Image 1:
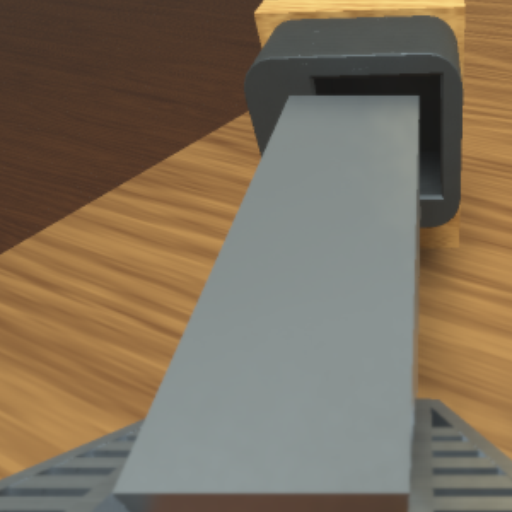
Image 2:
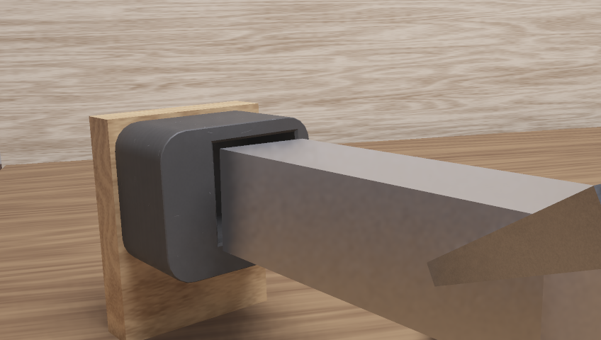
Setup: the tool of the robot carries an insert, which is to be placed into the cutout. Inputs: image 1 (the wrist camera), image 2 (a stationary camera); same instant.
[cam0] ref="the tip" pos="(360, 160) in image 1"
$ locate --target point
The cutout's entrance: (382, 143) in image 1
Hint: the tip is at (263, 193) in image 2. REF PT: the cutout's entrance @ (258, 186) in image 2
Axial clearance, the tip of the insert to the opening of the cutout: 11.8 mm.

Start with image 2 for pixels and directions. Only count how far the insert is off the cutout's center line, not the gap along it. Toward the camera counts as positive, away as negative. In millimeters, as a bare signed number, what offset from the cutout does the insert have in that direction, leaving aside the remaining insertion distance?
5.8
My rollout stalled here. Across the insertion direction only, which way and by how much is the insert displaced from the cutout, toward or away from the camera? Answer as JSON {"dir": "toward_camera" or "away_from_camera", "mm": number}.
{"dir": "toward_camera", "mm": 5.8}
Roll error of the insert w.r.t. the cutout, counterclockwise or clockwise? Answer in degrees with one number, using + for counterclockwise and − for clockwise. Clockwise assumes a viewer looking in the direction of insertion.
-1
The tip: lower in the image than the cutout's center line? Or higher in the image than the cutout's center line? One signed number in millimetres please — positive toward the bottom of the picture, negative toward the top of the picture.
2.0
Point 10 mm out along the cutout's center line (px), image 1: (380, 157)
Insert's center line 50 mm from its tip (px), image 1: (343, 255)
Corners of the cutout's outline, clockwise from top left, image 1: (313, 80), (440, 76), (441, 196), (333, 199)
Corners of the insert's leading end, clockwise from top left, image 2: (219, 148), (302, 138), (303, 232), (222, 250)
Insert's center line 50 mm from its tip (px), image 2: (357, 218)
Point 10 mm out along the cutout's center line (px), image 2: (274, 190)
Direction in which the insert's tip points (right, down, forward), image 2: [-0.62, -0.13, 0.77]
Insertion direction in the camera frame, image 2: [-0.62, -0.13, 0.77]
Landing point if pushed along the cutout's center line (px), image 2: (245, 188)
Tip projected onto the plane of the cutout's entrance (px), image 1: (363, 142)
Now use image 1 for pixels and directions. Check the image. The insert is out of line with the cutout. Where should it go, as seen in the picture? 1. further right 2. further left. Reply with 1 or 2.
1
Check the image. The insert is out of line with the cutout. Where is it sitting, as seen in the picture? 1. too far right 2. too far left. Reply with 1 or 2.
2
